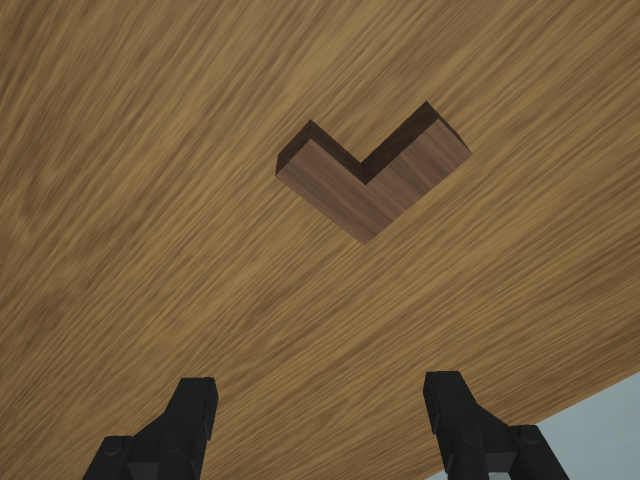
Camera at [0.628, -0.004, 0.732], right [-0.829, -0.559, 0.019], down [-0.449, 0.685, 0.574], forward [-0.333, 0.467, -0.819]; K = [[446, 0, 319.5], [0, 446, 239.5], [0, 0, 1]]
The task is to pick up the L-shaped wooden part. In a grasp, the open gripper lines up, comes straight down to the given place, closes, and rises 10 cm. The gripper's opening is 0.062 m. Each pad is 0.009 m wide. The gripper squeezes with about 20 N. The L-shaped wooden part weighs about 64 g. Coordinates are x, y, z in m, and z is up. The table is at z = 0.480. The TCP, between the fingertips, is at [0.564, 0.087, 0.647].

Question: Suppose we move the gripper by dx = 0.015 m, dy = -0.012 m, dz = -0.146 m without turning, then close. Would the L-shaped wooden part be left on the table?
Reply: Yes.

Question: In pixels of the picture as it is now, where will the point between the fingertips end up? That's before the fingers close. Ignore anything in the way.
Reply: [304, 137]

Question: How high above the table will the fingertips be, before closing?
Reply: 0.022 m
